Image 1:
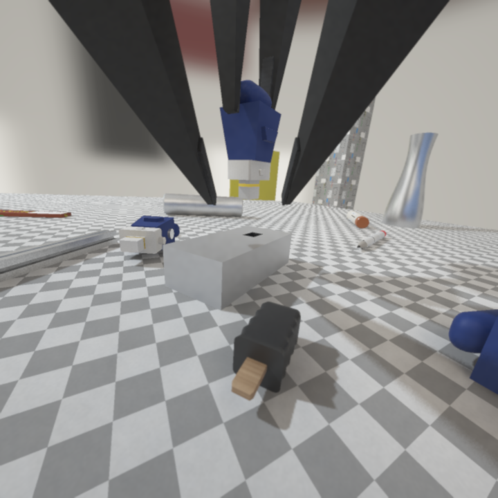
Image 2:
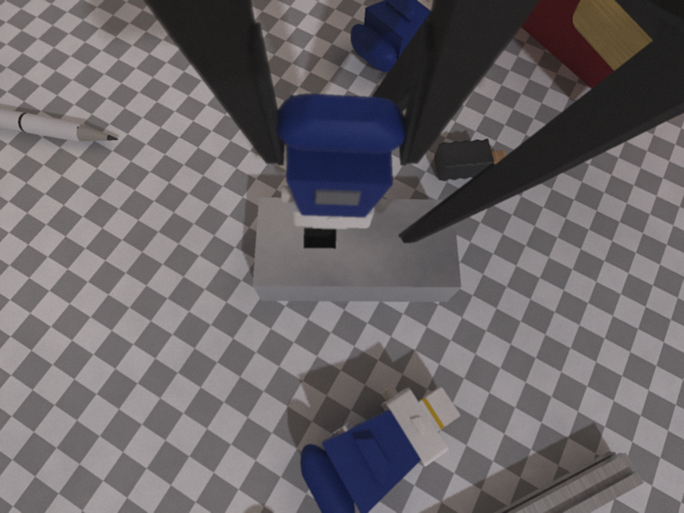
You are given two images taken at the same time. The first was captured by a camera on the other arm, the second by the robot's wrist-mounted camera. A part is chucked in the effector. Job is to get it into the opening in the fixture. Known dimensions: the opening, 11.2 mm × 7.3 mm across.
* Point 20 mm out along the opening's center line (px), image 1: (255, 201)
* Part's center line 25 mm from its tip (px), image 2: (334, 180)
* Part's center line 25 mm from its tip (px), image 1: (250, 152)
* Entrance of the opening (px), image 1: (253, 234)
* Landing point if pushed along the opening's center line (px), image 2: (330, 244)
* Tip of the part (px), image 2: (330, 219)
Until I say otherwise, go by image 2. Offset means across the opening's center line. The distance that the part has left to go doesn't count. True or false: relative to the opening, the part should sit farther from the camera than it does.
True
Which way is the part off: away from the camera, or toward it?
toward
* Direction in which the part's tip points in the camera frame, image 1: [-0.03, 0.94, 0.33]
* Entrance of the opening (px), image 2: (319, 238)
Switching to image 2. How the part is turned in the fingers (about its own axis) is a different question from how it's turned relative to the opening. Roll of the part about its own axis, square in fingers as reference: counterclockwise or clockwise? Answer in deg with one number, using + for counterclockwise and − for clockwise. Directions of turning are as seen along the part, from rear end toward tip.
0
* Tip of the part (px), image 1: (248, 198)
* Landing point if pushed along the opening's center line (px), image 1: (246, 234)
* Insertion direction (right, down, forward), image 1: [-0.06, 0.96, 0.29]
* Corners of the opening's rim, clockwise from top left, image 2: (305, 229), (335, 229), (334, 247), (304, 247)
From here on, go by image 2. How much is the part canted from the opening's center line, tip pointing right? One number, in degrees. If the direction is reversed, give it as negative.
-3
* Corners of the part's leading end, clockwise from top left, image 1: (239, 198), (248, 197), (258, 198), (249, 199)
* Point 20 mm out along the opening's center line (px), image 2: (318, 214)
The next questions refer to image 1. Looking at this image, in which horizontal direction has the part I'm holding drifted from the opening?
To the left.
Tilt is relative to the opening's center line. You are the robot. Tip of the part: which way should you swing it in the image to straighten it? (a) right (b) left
b
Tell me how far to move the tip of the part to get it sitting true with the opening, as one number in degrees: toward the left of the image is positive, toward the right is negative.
2°
